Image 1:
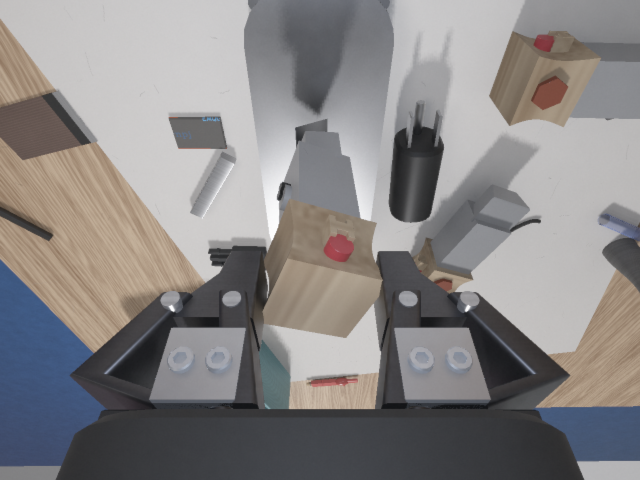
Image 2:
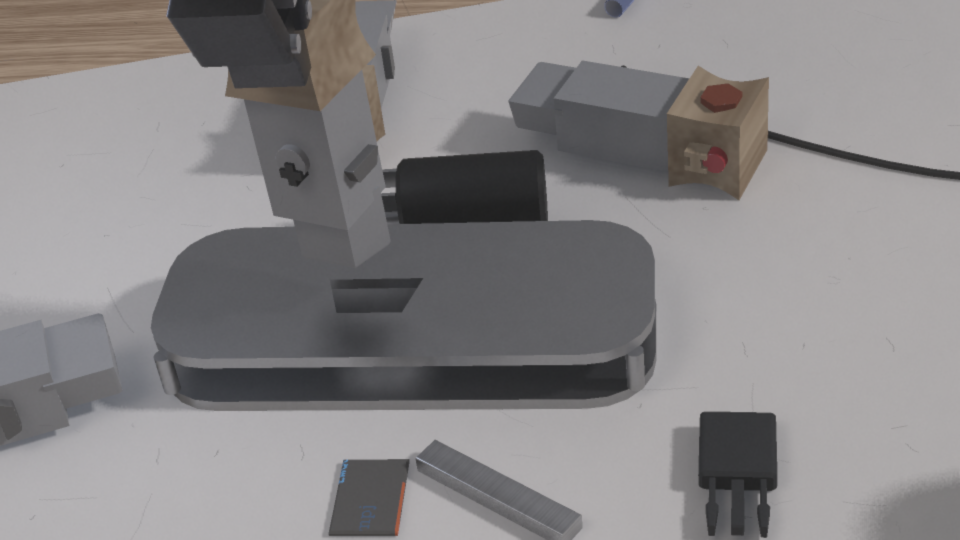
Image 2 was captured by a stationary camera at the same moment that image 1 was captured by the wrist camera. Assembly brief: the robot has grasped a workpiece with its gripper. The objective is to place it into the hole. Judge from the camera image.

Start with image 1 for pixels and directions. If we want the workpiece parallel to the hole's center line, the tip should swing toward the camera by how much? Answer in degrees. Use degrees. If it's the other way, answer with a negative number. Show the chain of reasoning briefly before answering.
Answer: If it were straight, the workpiece would be seen about 33° from end-on
It's seen about 31° from end-on
Its rear end leans 33 - 31 = 2° toward the camera, so its tip points away from the camera
Final answer: 2
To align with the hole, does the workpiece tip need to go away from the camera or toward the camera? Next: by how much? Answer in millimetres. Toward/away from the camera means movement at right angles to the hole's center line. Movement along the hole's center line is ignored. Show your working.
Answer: Image 1: tip at (312,151), hole at (311,145)
Image 2: tip at (340,250), hole at (372,295)
Let g be the gap along the axis, d the offset away from image 1's camera, and s the offset to the right in image 1
s ≈ 0.7 mm
In image 1 it looks 2.7 mm out along the axis: 0.53 g + 0.85 d = 2.7
In image 2 it looks 14.3 mm out along the axis: 0.77 g - 0.19 d + 0.61 s = 14.3
Solving: g = 16.3 mm, d = -7.0 mm
Final answer: away, 7.0 mm
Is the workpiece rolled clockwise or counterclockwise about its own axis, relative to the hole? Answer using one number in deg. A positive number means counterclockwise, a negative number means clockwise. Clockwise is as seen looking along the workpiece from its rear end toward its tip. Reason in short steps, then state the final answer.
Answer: Across its tip, its midline runs from (299,147) to (326,156)
Matched to the hole, that would run from (298,152) to (327,151)
So it's rolled about 21° clockwise
Final answer: -21
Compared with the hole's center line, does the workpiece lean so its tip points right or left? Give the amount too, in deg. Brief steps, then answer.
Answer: Tip at (312,151)
50 mm back along its center line: (316,228)
If it were straight, that would be at (311,232)
The difference has a component of 5.5 px right
At about 2.91 px/mm, that's 5.5 / 2.91 = 1.9 mm
Its rear end leans asin(1.9 / 50) = 2° that way, so its tip points left
Final answer: left, 2°
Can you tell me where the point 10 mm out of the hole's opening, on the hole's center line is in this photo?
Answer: (311,157)
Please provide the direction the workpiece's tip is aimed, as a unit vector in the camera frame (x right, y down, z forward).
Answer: [-0.04, -0.70, 0.72]
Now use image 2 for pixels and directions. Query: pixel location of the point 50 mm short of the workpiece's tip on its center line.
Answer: (306,98)
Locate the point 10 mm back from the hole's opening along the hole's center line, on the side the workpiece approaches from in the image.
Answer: (367,268)
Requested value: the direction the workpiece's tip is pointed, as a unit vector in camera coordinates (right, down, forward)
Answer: [0.13, 0.79, 0.59]
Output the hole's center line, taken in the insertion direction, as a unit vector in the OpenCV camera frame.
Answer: [0.10, 0.77, 0.63]
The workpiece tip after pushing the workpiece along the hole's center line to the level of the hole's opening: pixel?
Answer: (349,293)
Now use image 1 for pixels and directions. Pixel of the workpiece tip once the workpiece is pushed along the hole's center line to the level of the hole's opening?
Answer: (313,132)
